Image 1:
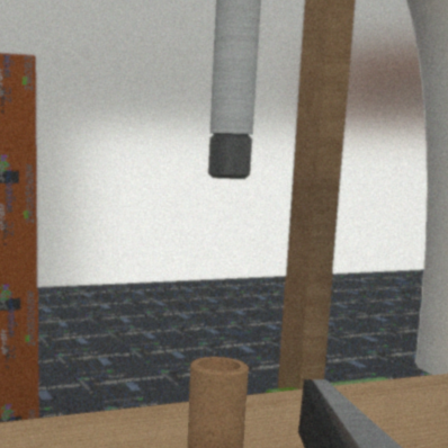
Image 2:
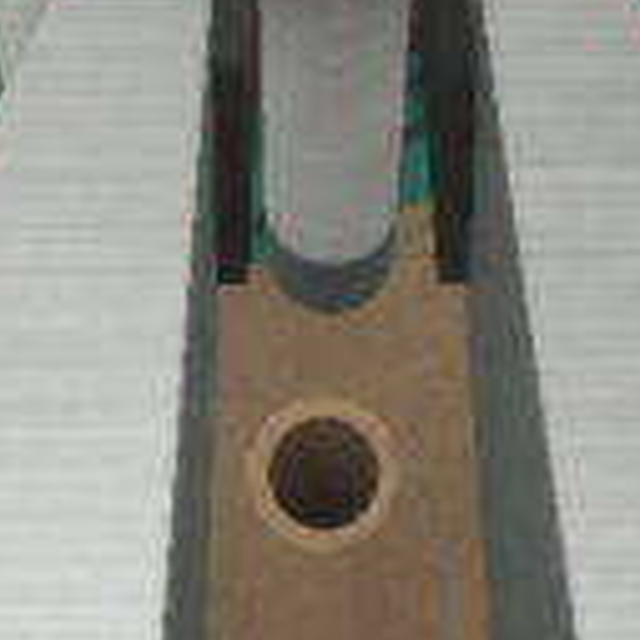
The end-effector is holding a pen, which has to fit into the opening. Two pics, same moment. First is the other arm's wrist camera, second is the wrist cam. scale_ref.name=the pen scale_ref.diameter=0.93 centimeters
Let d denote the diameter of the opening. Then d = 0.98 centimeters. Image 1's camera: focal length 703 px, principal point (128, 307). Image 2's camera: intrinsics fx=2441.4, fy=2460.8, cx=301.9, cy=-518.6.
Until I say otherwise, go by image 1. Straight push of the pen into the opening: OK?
Yes. It's lined up and straight, so push it straight in.
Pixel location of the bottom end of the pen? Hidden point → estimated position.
(228, 178)
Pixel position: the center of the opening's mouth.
(219, 364)
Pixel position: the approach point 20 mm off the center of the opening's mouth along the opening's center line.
(223, 280)
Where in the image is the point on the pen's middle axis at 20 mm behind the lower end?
(234, 83)
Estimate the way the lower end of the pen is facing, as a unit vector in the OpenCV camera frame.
[-0.03, 0.98, 0.21]
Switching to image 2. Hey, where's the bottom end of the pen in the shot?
(329, 258)
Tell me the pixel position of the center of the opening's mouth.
(323, 472)
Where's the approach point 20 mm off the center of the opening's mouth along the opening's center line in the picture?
(326, 381)
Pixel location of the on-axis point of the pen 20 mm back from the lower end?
(332, 130)
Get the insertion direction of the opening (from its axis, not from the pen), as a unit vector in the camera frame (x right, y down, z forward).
[-0.01, 0.67, 0.75]
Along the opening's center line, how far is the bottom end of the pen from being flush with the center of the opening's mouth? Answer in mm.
43 mm
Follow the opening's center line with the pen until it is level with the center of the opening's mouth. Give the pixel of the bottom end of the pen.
(323, 471)
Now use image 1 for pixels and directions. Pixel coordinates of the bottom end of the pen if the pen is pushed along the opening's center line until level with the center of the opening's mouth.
(219, 364)
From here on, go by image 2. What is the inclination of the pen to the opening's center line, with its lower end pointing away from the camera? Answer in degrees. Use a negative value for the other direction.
0
